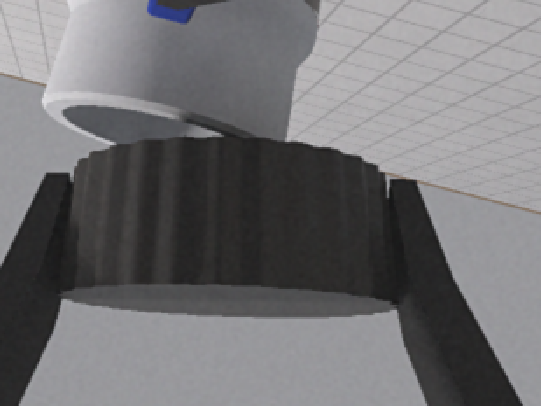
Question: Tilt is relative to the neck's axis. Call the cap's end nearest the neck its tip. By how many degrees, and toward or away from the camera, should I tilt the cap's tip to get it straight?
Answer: 4 degrees, toward the camera.

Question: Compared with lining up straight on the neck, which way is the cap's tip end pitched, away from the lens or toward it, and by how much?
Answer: Away from the lens, 4°

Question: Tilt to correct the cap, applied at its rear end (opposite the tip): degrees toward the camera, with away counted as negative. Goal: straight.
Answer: -4°

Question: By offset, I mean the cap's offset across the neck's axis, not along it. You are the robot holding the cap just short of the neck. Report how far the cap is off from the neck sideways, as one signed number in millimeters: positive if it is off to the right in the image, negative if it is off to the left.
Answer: +13.9 mm

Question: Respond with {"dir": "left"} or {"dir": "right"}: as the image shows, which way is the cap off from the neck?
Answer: {"dir": "right"}

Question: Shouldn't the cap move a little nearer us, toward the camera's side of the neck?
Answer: No

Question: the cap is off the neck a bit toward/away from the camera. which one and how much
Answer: toward, 14.8 mm

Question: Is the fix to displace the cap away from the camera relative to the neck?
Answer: Yes

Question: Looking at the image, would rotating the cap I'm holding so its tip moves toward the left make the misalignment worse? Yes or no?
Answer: Yes
